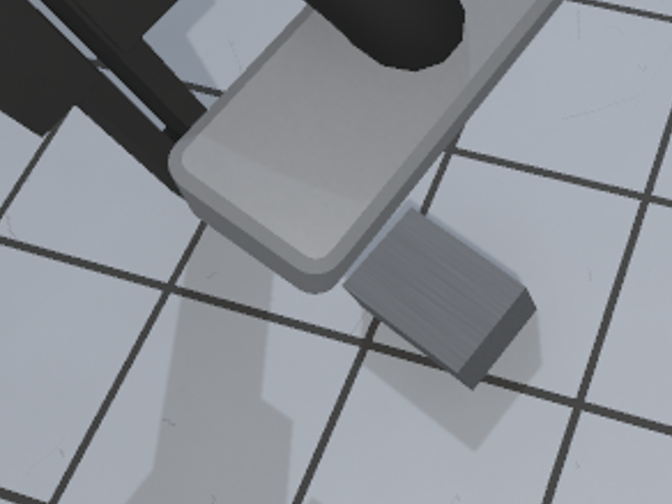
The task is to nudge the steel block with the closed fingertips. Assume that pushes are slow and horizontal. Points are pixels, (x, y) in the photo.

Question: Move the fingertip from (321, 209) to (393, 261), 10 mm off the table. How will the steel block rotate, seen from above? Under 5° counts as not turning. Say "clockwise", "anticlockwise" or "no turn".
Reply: no turn
